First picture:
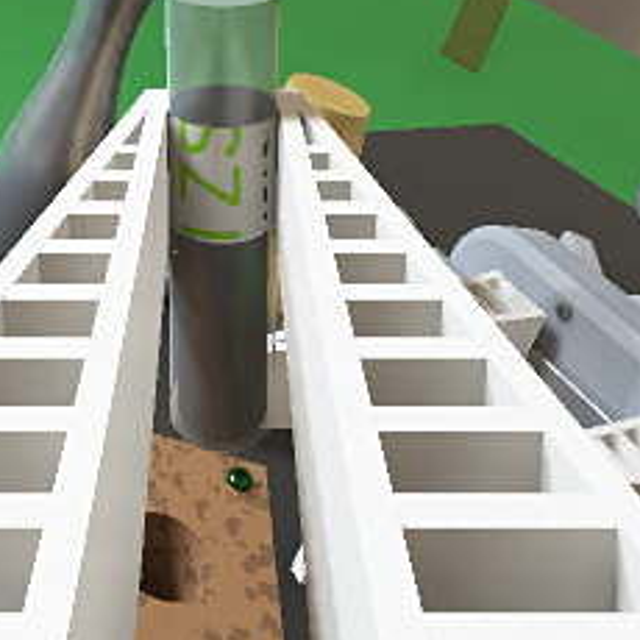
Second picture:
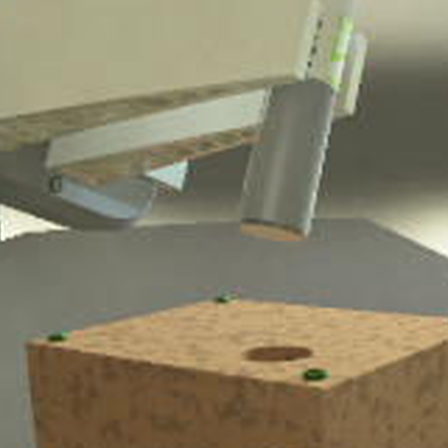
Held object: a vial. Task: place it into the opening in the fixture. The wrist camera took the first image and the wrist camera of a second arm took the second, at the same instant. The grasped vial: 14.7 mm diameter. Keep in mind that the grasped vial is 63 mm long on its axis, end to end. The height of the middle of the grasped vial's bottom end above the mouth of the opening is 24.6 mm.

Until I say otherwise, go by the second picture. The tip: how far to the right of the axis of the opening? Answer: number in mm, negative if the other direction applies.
-0.2
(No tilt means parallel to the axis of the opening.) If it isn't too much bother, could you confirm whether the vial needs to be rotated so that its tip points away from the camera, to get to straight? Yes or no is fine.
Yes
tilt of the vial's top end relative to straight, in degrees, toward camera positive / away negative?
-16°
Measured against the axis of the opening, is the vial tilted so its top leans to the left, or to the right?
right
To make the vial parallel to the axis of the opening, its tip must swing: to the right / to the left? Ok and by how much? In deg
13° right
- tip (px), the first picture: [222, 419]
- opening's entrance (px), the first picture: [162, 555]
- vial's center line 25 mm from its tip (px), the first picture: [222, 259]
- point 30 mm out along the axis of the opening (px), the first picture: [234, 386]
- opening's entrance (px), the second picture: [276, 353]
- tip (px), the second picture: [271, 233]
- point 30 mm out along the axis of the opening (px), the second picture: [271, 206]
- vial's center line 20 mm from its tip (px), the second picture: [290, 139]
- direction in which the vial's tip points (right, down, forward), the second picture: [-0.17, 0.98, -0.14]
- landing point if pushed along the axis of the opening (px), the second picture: [275, 353]
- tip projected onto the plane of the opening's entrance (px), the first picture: [163, 556]
